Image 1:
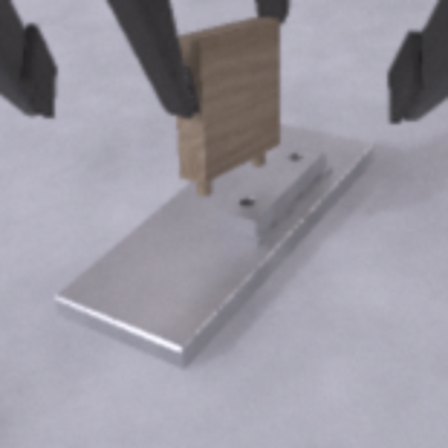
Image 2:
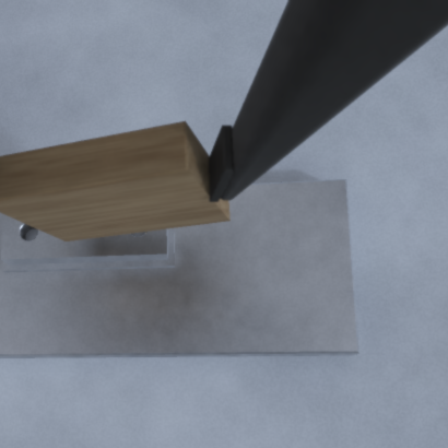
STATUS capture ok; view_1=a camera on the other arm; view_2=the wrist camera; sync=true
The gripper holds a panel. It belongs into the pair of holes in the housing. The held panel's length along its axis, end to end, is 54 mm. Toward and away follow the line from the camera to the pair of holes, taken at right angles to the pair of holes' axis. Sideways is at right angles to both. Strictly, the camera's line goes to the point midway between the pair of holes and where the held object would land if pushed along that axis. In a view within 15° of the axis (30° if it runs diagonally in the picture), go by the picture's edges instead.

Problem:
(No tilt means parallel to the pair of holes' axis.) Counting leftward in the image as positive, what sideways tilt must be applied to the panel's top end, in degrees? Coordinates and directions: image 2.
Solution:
-13°
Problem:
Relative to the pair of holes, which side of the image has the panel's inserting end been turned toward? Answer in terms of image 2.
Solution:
Right
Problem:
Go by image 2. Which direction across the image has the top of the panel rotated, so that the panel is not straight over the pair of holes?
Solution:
Left
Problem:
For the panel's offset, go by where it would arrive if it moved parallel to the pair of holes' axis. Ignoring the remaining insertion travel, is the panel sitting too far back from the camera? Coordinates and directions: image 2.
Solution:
No.
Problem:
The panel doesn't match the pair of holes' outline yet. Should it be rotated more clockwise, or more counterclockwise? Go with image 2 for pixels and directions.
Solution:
It should be rotated more clockwise.
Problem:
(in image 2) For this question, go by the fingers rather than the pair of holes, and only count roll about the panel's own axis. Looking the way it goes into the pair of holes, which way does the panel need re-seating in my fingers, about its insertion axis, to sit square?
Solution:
Clockwise
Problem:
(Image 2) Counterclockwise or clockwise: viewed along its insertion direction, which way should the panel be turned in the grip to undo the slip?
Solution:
It should be turned clockwise in the grip.
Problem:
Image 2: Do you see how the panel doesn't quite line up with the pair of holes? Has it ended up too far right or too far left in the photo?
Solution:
It's ended up too far right.
